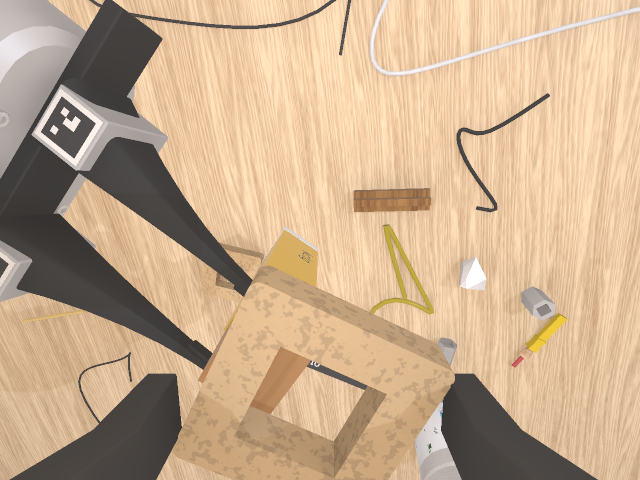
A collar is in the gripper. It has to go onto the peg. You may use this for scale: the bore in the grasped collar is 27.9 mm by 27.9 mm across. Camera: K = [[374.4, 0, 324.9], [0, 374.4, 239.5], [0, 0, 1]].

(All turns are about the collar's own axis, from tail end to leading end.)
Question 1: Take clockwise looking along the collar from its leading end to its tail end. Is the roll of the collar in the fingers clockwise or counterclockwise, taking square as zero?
counterclockwise
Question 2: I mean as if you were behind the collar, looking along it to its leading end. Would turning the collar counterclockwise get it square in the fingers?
yes
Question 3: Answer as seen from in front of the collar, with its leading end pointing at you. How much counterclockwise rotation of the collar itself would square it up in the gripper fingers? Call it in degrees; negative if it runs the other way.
-26.5
